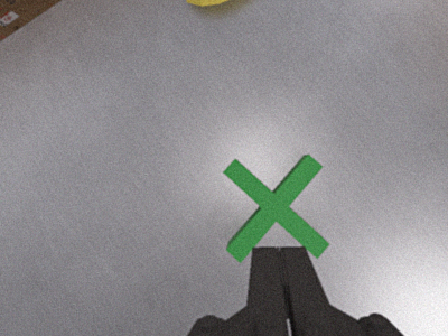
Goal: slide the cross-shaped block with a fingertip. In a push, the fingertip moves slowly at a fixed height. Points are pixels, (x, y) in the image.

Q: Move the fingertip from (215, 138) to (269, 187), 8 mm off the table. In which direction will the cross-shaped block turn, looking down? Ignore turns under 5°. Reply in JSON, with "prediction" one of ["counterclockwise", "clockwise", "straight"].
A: {"prediction": "clockwise"}
